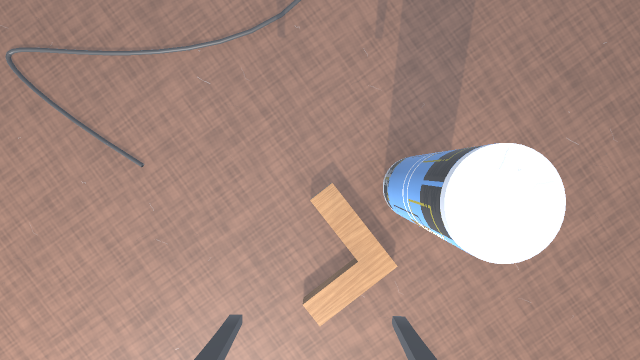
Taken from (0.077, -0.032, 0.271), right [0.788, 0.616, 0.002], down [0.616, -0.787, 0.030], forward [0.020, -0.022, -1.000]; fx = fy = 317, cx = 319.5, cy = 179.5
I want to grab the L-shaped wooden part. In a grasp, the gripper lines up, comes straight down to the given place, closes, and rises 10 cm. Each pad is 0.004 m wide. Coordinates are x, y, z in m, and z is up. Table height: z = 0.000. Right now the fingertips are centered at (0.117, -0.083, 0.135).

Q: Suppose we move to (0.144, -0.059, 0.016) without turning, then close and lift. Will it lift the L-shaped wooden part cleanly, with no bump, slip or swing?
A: No.

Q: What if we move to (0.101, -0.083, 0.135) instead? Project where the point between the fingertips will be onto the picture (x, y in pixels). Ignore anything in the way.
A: (289, 297)

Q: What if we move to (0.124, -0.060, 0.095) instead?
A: (354, 261)

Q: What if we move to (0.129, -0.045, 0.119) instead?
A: (386, 258)

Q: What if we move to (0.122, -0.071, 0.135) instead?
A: (344, 303)

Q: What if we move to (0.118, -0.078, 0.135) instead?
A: (326, 311)

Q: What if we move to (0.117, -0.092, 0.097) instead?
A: (308, 298)

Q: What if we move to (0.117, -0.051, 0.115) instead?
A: (357, 249)

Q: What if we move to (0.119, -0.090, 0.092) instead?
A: (313, 296)
